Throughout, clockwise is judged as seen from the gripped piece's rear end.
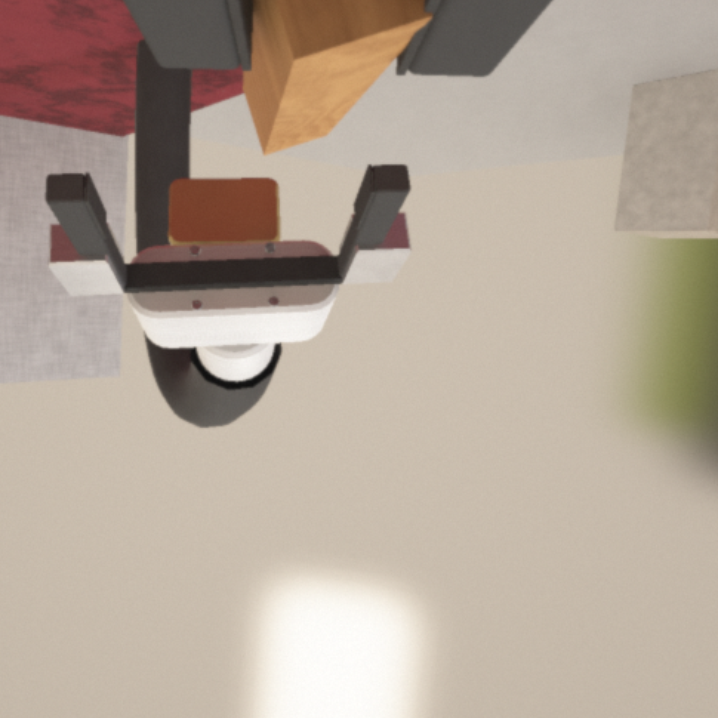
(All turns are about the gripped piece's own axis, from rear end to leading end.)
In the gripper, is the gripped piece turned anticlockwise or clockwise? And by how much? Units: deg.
20° anticlockwise

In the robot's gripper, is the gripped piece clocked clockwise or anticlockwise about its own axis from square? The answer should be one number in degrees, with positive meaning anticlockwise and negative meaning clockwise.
20
